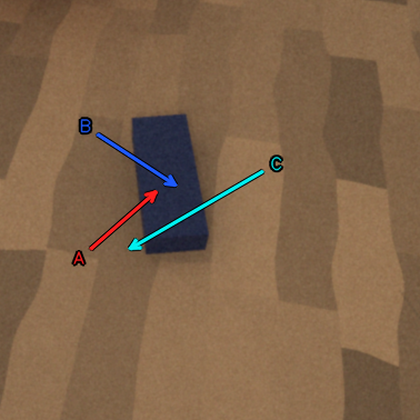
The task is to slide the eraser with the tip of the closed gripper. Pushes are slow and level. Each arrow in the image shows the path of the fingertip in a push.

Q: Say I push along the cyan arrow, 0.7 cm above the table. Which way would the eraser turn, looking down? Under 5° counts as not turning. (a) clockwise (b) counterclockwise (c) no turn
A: a
